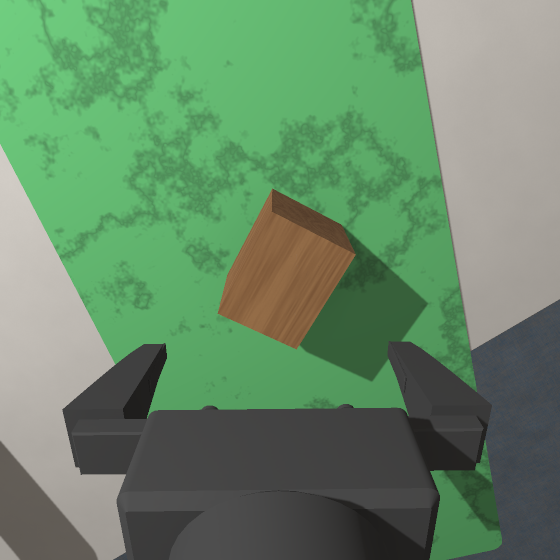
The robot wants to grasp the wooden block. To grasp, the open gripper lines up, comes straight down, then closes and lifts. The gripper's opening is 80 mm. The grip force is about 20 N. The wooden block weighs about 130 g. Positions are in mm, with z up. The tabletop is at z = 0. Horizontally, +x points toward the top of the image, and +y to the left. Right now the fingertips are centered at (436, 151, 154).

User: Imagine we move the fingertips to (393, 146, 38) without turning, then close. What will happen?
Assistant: It slips out as the fingers close.
